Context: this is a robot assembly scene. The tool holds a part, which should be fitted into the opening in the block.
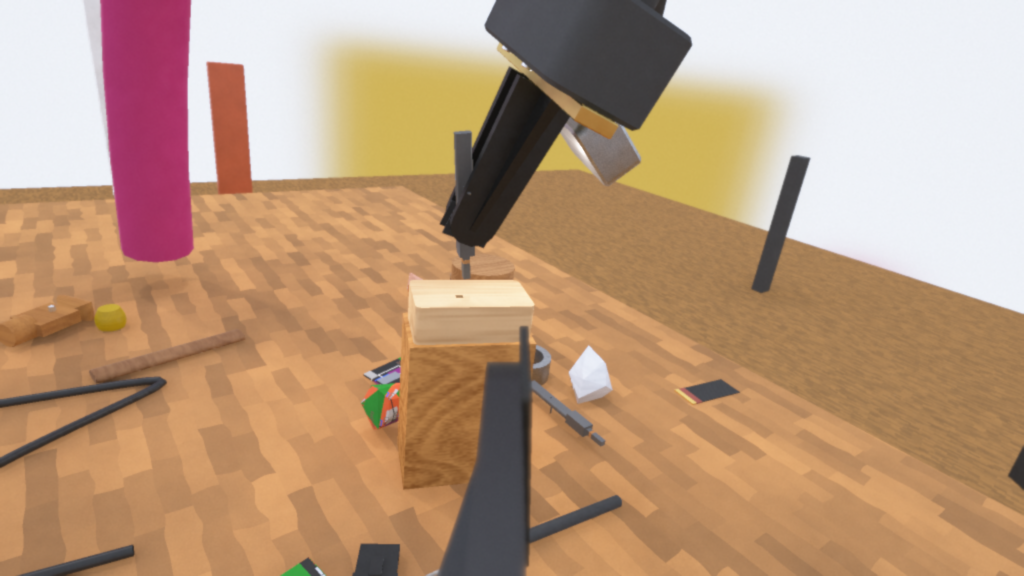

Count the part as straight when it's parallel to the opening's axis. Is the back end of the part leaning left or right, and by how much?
Left, 5.3°

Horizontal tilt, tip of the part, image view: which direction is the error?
Right

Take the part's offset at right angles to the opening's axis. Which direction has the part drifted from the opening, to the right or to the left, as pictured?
It has drifted to the right.

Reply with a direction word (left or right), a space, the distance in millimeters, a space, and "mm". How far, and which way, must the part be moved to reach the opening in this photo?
left 2.7 mm

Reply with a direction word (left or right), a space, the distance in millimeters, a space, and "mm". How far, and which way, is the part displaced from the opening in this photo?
right 2.7 mm

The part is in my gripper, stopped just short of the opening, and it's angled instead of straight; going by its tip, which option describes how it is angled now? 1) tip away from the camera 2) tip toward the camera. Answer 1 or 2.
1

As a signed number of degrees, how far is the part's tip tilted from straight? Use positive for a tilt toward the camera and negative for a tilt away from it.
-10.9°

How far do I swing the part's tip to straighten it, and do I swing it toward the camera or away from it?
10.9°, toward the camera

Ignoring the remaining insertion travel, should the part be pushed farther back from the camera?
No.
